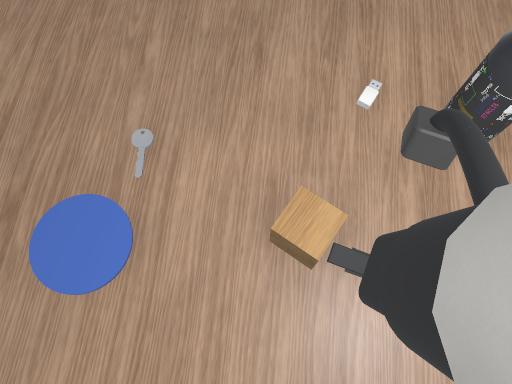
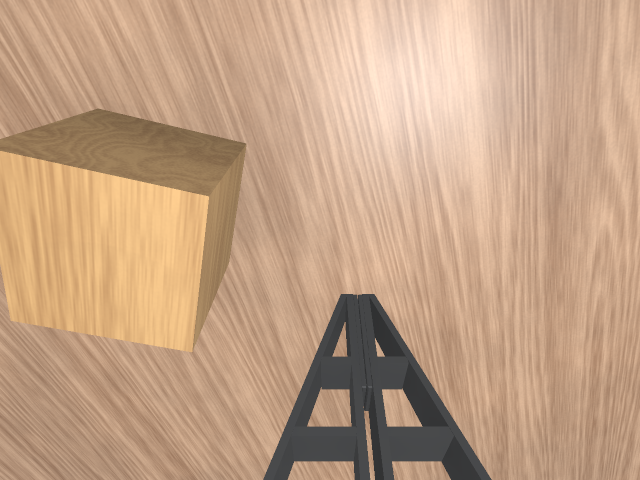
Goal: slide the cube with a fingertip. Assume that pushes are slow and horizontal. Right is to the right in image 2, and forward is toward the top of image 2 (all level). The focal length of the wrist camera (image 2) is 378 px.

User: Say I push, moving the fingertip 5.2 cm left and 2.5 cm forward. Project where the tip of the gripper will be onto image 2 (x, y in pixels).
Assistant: (159, 229)

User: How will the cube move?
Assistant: It slides, and turns counterclockwise by about 10° (seen from above).

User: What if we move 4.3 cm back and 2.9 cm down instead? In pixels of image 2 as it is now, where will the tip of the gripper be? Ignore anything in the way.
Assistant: (347, 345)

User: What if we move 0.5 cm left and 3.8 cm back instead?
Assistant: (336, 397)

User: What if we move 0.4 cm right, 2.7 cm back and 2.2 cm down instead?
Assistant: (357, 327)

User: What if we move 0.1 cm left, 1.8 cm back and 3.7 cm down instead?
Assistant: (345, 284)

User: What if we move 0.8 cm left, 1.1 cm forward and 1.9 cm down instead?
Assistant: (327, 242)
